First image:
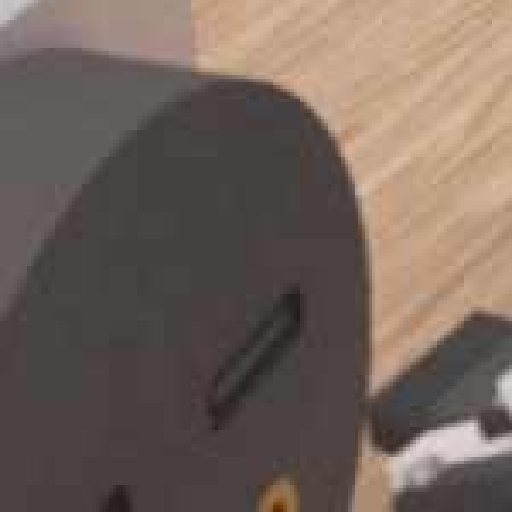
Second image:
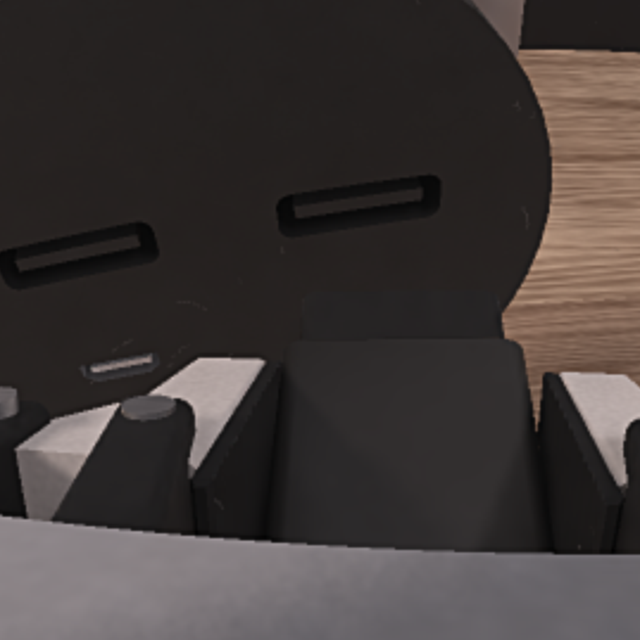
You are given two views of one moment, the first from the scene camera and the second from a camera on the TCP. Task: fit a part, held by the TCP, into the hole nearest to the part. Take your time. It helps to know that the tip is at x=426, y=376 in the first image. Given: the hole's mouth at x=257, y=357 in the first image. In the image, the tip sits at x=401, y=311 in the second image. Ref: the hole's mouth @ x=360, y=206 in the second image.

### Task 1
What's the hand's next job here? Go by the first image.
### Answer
Swing the part's tail end 6° up in the image and 12° away from the camera, pivoting on its tip. Move the part 2.0 mm down in the image and 1.4 mm away from the camera. Then push it straight in.

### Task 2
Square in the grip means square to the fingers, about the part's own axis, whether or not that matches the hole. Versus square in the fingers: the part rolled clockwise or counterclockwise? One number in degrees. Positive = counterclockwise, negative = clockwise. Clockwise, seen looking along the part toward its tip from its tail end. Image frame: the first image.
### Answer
0
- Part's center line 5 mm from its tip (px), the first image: x=456, y=387
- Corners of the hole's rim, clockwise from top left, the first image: x=300, y=278, x=306, y=330, x=211, y=441, x=205, y=386
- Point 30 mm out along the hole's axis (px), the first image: x=461, y=400
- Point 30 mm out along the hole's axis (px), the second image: x=408, y=352
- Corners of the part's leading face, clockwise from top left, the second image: x=301, y=290, x=500, y=289, x=493, y=332, x=306, y=333
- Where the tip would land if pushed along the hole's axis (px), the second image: x=361, y=193
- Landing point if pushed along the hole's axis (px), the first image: x=256, y=341
